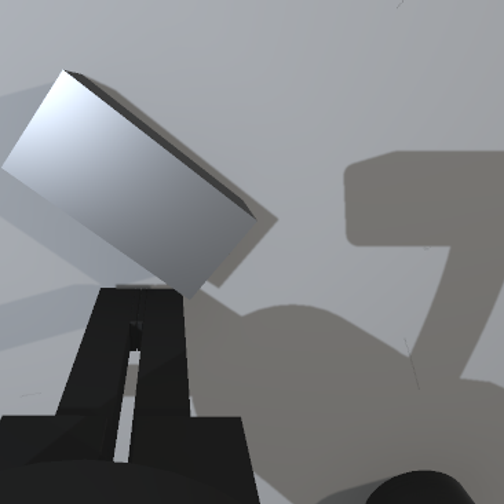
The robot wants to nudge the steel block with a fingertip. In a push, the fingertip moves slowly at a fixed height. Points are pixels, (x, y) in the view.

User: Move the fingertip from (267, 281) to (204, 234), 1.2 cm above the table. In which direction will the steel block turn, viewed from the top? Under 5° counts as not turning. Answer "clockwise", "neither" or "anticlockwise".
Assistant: neither
